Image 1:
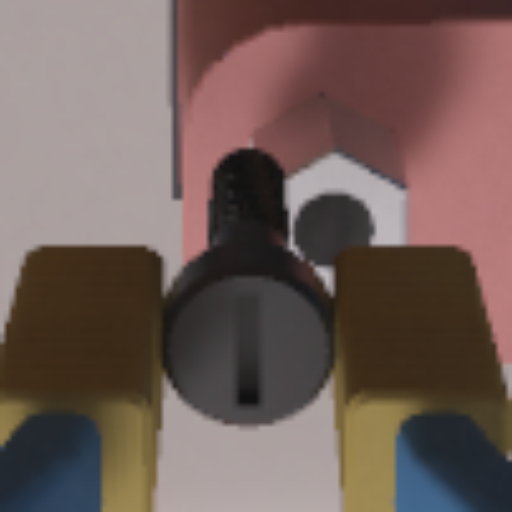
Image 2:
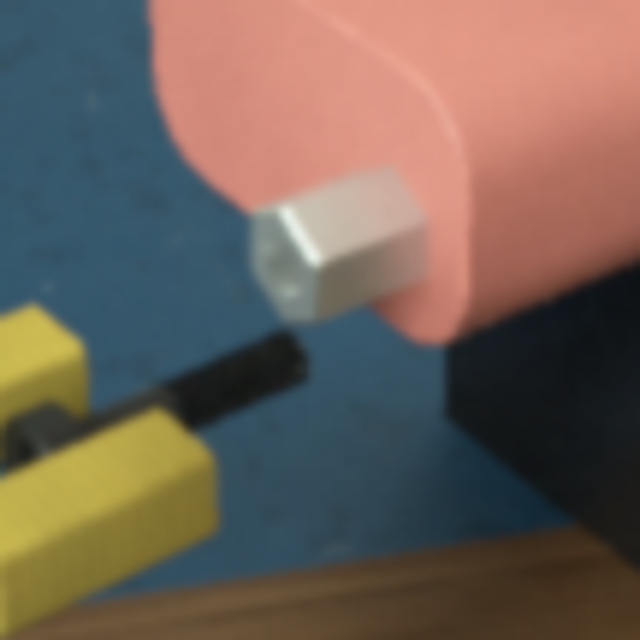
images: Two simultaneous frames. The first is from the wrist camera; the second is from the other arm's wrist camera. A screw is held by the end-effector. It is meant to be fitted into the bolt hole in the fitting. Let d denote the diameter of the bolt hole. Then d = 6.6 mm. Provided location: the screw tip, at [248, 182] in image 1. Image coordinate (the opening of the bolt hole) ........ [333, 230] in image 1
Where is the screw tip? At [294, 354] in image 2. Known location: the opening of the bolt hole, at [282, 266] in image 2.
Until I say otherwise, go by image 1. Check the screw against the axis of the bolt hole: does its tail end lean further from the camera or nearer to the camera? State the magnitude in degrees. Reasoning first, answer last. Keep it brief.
Tip at [248, 182]
30 mm back along its center line: [248, 346]
If it were straight, that would be at [267, 346]
The difference has a component of 3.1 px nearer to the camera
At about 14.3 px/mm, that's 3.1 / 14.3 = 0.2 mm
Its tail end leans asin(0.2 / 30) = 0° that way
So: 0°

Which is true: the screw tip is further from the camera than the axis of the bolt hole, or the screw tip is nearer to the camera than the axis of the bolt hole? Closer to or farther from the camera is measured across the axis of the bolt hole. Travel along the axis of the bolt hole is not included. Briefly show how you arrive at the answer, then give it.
Image 1: tip at [248, 182], bolt hole at [333, 230]
Image 2: tip at [294, 354], bolt hole at [282, 266]
Let g be the gap along the axis, d the offset away from image 1's camera, and s the offset to the right in image 1
s ≈ -6.0 mm
In image 1 it looks -5.0 mm out along the axis: 0.38 g + 0.93 d + 0.05 s = -5.0
In image 2 it looks 2.1 mm out along the axis: 0.88 g - 0.23 d + 0.41 s = 2.1
Solving: g = 3.5 mm, d = -6.5 mm
So: nearer

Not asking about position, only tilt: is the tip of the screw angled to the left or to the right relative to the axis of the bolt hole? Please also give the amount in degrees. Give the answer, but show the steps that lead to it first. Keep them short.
Tip at [248, 182]
30 mm back along its center line: [248, 346]
If it were straight, that would be at [267, 346]
The difference has a component of 18.9 px to the left
At about 15.61 px/mm, that's 18.9 / 15.61 = 1.2 mm
Its tail end leans asin(1.2 / 30) = 2° that way, so its tip points to the right
So: 2° right
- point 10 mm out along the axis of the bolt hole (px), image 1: [343, 279]
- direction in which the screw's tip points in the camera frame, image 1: [0.00, -0.42, 0.91]
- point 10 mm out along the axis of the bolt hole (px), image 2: [198, 299]
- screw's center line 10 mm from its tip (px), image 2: [211, 392]
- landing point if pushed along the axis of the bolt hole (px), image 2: [322, 343]
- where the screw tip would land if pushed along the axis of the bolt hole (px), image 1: [246, 167]
